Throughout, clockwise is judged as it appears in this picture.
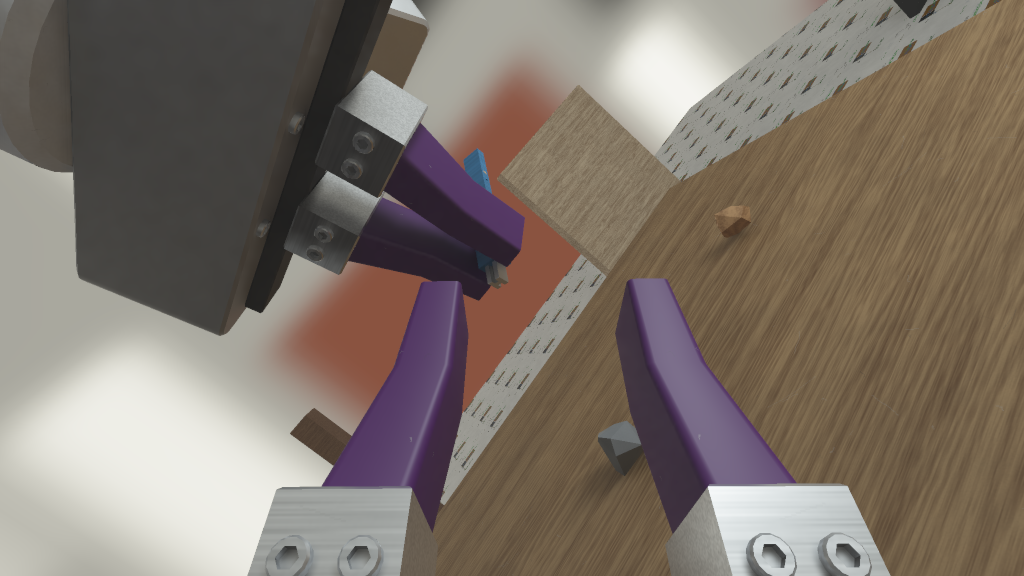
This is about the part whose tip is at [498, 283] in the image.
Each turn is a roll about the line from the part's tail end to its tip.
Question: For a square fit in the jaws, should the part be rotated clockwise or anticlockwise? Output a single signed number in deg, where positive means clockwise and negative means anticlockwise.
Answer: -17
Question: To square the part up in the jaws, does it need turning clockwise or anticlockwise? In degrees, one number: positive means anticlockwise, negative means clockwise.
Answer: 17
